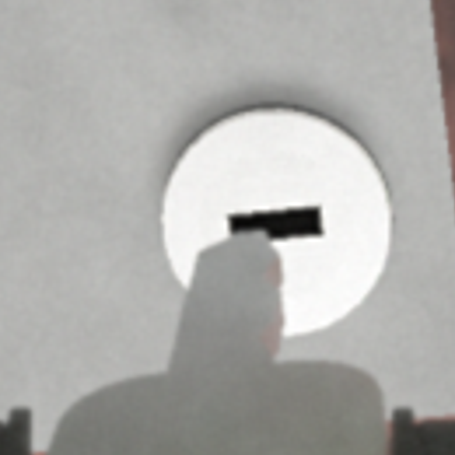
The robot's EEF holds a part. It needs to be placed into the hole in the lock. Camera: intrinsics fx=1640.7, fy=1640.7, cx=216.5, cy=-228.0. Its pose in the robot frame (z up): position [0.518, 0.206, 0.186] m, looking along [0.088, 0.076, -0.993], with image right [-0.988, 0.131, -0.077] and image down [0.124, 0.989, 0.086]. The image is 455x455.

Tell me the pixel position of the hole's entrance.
[275, 225]
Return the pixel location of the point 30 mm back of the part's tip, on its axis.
[225, 415]
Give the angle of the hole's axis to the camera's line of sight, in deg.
20°
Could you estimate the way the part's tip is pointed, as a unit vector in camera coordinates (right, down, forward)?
[0.08, -0.09, 0.99]
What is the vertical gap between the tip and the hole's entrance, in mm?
17.0 mm
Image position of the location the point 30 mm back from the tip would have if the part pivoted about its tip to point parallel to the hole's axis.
[225, 415]
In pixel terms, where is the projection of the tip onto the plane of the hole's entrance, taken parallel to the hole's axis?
[260, 180]
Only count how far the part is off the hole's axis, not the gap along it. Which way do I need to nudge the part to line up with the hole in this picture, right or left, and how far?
Right, 1.9 mm
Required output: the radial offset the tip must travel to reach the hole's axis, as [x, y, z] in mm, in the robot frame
[-0.8, 4.5, 0.0]
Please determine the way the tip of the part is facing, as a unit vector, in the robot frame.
[0.00, 0.00, -1.00]
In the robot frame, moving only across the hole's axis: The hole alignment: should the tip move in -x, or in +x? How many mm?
-x, 0.8 mm
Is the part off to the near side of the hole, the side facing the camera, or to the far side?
near
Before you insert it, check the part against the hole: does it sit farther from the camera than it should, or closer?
Closer
